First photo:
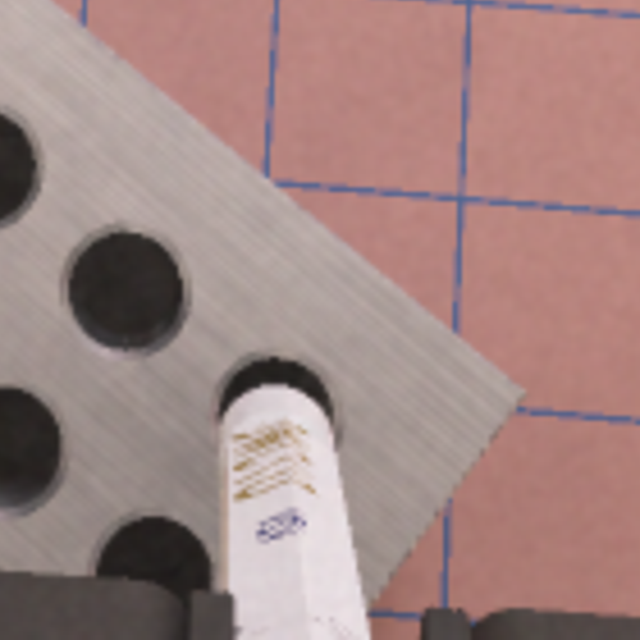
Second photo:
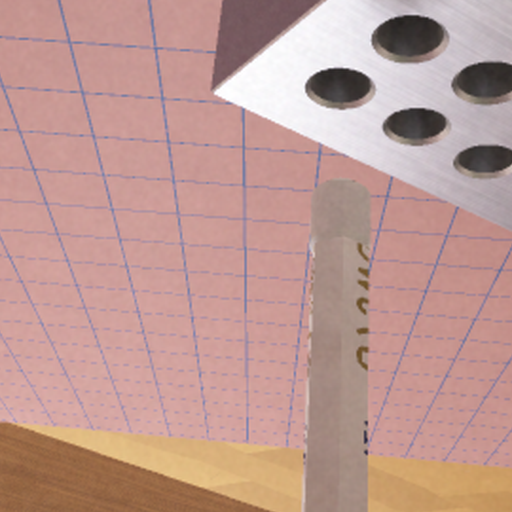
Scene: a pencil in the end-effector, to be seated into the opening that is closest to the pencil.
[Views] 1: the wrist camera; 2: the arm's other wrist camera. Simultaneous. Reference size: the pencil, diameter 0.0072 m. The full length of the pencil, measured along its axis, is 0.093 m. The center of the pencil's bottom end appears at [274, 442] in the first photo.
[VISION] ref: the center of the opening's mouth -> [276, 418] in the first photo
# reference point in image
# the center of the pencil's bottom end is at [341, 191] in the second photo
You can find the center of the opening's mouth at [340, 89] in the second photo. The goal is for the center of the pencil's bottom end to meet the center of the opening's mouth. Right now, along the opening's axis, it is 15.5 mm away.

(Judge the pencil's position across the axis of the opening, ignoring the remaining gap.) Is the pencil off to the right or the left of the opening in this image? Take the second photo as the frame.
The right

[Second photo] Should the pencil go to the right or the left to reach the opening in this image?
The left

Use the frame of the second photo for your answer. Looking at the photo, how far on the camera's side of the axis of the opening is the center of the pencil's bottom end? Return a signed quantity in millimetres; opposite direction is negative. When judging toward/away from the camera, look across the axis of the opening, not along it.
1

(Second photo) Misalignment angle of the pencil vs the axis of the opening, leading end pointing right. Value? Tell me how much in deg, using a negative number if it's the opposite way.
-2

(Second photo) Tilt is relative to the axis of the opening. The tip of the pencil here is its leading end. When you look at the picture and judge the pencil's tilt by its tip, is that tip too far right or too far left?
The tip is too far left.

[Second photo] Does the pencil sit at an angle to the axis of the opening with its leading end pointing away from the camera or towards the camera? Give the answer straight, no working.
away
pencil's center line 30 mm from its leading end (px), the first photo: [286, 575]
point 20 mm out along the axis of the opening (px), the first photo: [294, 439]
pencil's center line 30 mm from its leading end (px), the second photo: [336, 413]
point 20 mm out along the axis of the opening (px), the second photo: [331, 225]
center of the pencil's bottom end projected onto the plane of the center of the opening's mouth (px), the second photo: [347, 87]
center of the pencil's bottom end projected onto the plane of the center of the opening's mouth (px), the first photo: [263, 426]

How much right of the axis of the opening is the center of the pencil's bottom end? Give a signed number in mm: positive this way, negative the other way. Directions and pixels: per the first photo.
-1

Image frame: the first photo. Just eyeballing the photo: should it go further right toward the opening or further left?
It should go further right.
